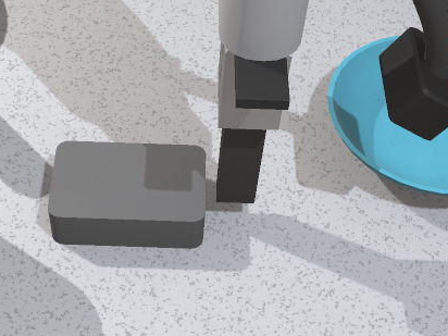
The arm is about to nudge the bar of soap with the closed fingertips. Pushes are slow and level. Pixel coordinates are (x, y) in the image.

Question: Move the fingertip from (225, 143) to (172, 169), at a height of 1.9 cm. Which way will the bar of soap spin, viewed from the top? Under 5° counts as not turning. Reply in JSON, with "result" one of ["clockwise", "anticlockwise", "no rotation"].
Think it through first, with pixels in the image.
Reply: In the image, it goes mostly left.
The center of mass is at (129, 194). Projected to the push's height, it's at (129, 186).
The push's line passes through the center of mass.
Pushing left, through the center of mass, slides it with almost no turn.
Answer: {"result": "no rotation"}
